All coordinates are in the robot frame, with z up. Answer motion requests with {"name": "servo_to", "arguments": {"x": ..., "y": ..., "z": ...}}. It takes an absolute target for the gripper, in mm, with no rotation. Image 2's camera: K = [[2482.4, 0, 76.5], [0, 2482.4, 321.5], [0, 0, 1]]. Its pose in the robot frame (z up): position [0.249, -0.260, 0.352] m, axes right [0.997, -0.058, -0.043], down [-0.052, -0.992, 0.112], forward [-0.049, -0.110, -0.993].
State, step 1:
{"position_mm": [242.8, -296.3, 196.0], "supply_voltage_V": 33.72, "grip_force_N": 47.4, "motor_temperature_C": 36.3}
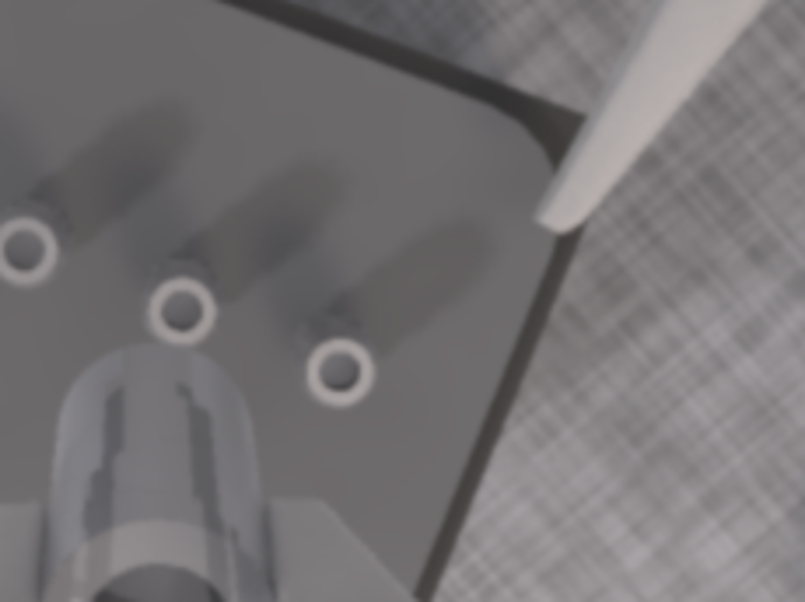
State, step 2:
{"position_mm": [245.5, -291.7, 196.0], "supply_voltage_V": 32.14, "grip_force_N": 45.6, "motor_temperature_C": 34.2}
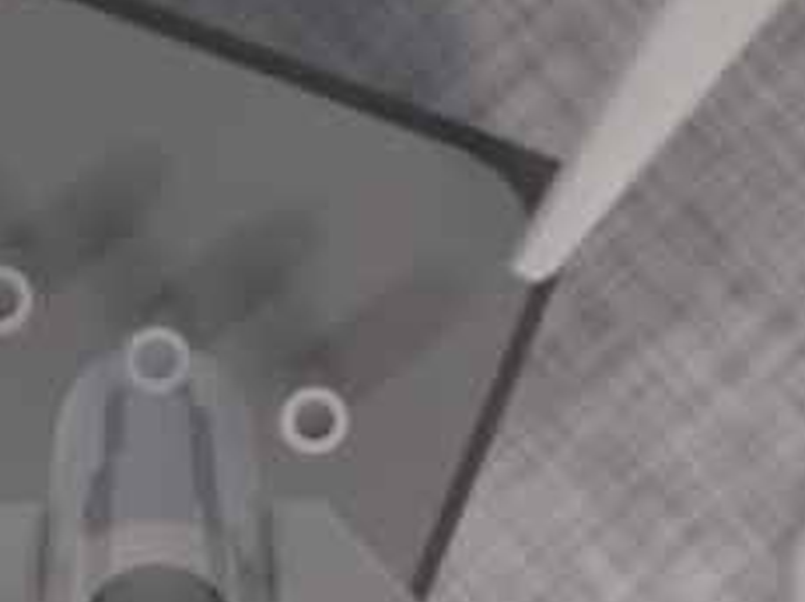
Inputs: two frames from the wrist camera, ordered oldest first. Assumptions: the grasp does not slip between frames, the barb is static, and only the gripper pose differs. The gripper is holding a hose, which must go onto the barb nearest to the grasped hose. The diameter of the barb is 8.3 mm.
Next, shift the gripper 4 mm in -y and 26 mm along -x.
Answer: {"name": "servo_to", "arguments": {"x": 219.5, "y": -295.7, "z": 196.0}}
